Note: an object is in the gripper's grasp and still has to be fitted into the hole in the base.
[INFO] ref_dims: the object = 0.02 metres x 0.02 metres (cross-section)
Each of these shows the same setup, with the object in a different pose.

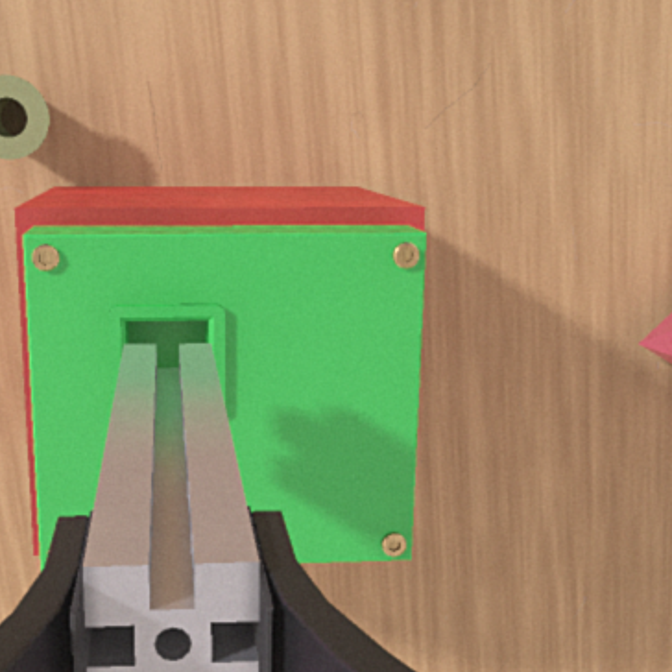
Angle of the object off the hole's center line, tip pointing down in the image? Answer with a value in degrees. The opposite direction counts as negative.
0

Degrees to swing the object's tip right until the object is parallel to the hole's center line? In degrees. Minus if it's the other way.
0

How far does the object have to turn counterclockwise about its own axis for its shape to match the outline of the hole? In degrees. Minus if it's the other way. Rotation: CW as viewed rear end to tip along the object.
0
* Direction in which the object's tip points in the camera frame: [-0.08, -0.26, 0.96]

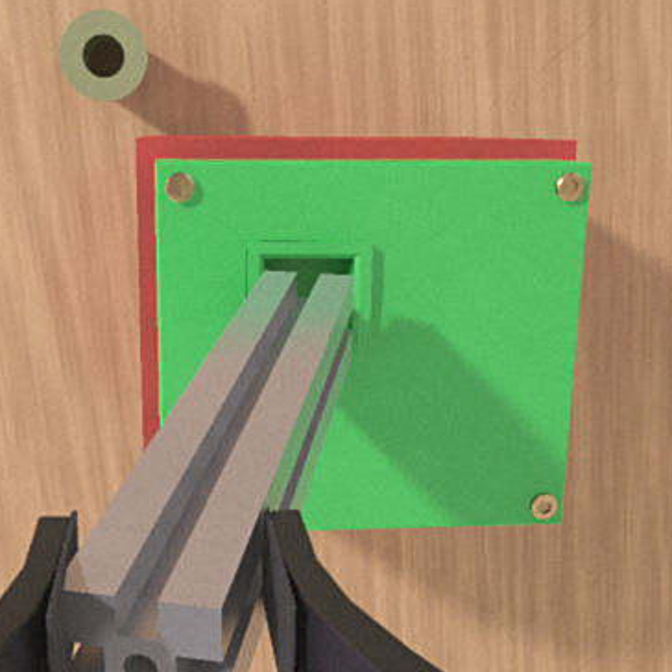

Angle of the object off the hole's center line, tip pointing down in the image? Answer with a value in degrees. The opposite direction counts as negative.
-10

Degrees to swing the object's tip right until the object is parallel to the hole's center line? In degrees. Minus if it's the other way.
-17

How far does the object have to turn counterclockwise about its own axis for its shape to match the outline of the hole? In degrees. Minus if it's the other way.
0
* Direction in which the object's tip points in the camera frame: [0.21, -0.41, 0.89]

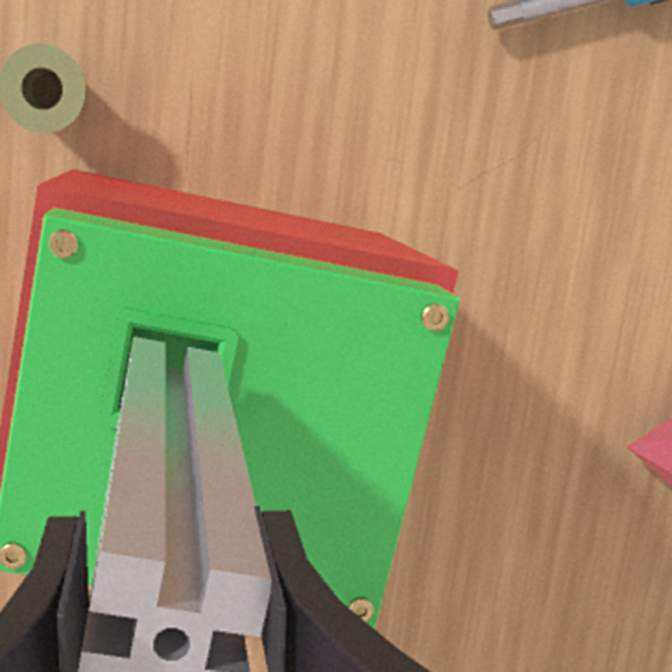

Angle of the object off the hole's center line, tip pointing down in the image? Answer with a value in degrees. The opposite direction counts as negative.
0

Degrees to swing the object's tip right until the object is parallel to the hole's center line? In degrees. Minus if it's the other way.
0

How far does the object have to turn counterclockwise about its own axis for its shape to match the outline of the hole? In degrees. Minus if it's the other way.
0
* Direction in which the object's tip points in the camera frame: [-0.08, -0.26, 0.96]

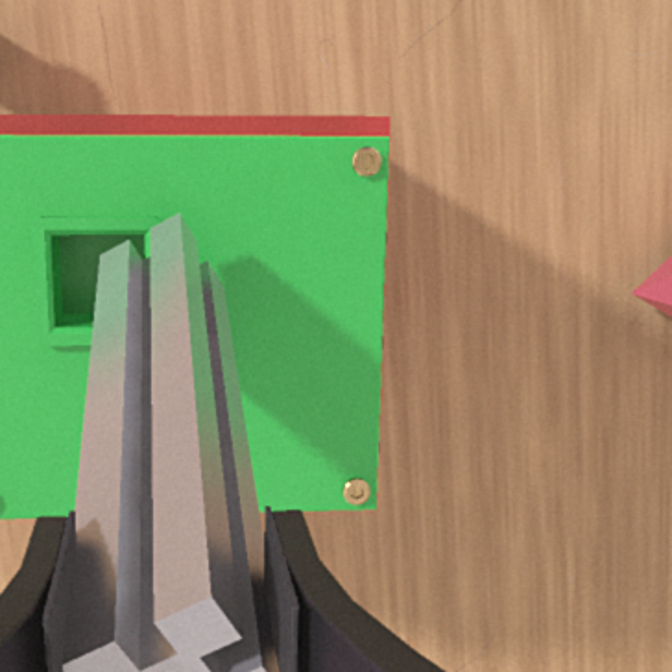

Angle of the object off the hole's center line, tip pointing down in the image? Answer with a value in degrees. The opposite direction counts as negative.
-16

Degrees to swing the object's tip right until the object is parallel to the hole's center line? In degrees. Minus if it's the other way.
1

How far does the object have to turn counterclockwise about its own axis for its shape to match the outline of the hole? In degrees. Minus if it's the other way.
-29
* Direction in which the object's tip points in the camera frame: [-0.09, -0.51, 0.86]

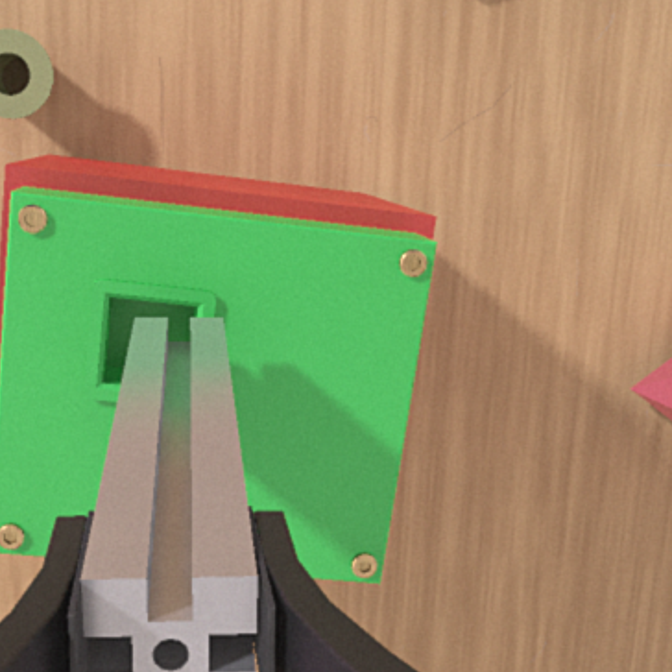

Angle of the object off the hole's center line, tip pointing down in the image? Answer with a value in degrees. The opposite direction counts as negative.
-4

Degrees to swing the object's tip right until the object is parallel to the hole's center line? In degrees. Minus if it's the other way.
-1

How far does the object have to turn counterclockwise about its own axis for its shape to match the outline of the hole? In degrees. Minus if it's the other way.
-7
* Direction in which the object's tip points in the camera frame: [-0.06, -0.32, 0.95]
